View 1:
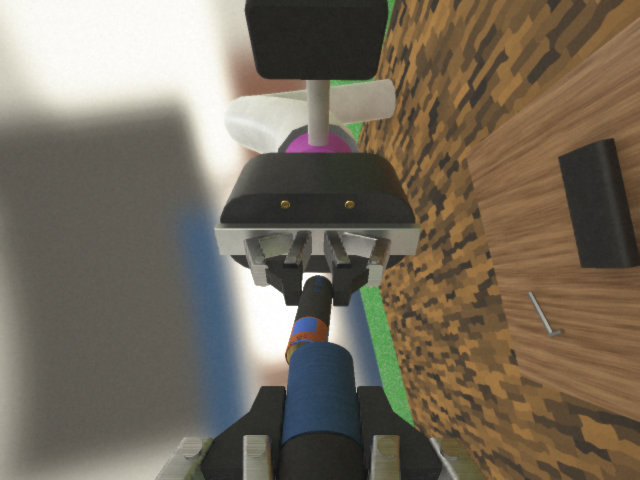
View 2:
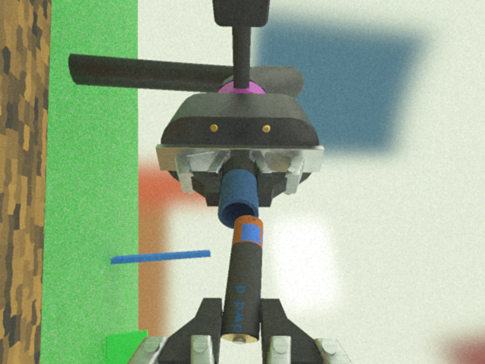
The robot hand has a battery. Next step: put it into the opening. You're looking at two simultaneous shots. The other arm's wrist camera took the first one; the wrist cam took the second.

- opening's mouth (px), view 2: x=238, y=215
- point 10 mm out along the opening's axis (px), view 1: x=321, y=338
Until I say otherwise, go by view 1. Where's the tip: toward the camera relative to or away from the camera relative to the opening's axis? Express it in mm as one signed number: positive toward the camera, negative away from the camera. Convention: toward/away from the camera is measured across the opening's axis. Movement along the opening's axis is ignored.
-2.3
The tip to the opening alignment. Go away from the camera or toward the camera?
toward
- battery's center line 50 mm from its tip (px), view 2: x=239, y=338
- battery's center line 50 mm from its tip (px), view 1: x=318, y=288
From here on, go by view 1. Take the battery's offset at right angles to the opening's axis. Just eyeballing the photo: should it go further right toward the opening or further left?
It should go further right.
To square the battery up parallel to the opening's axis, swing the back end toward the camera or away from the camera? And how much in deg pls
toward, 12°
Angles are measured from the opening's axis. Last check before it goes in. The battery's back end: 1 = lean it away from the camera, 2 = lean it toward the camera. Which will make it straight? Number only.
2
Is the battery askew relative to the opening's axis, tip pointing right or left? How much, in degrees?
left, 5°
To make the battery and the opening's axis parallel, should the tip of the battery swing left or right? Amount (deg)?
right, 5°
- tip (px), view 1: x=305, y=357
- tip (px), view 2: x=248, y=223
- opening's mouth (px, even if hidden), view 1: x=321, y=362
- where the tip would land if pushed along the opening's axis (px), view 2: x=248, y=218
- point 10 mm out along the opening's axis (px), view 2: x=237, y=229
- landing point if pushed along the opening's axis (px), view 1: x=305, y=366
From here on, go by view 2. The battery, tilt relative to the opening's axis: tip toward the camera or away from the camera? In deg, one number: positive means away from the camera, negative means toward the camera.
-12
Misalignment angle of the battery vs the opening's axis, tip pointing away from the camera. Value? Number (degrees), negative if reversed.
-12
